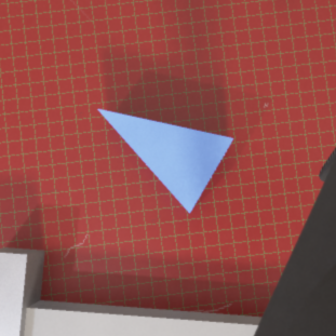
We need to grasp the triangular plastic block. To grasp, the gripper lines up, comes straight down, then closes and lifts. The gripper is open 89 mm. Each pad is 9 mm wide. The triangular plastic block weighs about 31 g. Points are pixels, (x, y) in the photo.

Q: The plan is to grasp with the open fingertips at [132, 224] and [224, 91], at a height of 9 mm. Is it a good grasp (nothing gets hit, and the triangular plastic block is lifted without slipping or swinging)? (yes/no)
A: yes
